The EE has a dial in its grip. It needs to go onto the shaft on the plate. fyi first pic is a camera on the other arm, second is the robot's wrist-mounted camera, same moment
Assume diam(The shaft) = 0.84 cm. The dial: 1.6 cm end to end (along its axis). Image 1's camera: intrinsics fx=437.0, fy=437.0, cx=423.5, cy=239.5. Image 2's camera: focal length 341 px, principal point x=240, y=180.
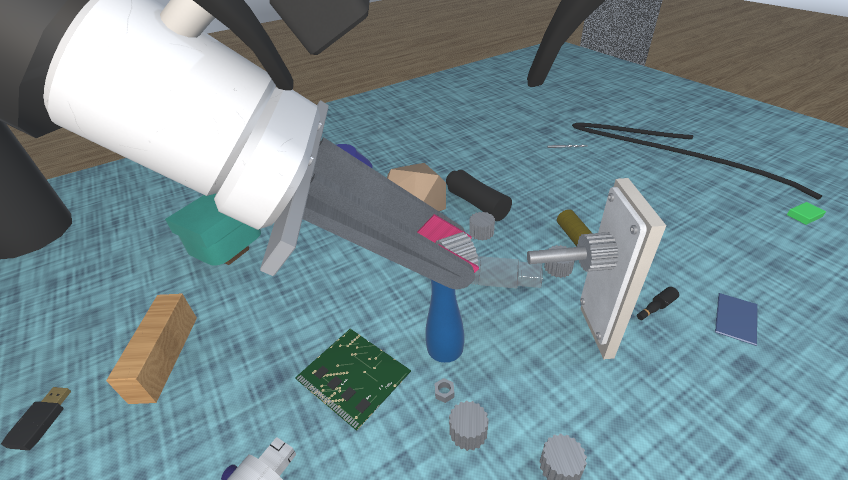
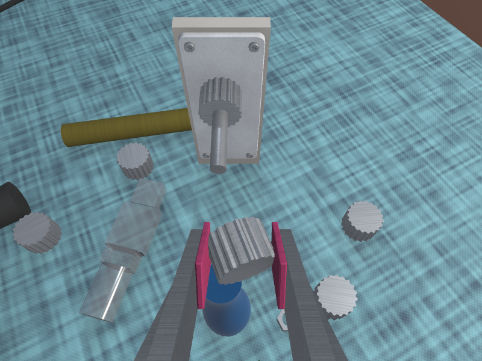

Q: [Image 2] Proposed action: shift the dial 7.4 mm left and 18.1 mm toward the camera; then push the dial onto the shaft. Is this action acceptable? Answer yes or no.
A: No. That move goes the wrong way. Swing the dial's back end 21° left, pivoting on its leading end. Move the dial 7.4 mm left and 18.1 mm away from the camera. Then guide it straight on.
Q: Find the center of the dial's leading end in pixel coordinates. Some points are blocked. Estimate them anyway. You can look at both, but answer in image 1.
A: x=468, y=251
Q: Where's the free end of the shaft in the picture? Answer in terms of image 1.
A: x=528, y=257
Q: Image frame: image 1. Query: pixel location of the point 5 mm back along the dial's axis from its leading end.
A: x=460, y=253
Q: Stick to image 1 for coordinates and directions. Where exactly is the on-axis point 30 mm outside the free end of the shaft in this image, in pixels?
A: x=481, y=261
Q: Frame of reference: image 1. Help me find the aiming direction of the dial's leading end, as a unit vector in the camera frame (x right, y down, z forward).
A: [0.91, -0.30, 0.30]
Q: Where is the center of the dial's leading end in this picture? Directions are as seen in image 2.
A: x=233, y=232
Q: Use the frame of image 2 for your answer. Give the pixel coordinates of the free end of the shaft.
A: x=218, y=169
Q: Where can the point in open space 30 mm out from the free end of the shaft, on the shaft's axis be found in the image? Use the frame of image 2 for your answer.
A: x=215, y=225
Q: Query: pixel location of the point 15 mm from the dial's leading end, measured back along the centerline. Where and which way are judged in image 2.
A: x=247, y=267
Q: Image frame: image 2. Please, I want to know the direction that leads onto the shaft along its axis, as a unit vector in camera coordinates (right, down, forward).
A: [0.00, -0.87, 0.50]
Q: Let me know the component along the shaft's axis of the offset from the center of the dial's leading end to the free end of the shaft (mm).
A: 40.2 mm
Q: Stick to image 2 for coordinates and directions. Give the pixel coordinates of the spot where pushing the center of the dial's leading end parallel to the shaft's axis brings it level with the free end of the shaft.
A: x=234, y=149
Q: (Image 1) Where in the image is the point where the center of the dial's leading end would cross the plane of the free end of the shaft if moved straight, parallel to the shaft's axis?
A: x=535, y=245
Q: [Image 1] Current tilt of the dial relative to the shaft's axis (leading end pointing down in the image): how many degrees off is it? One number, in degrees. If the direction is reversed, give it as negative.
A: -14
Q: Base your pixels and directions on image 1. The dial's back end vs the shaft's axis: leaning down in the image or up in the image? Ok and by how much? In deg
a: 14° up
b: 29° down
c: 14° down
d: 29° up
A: c
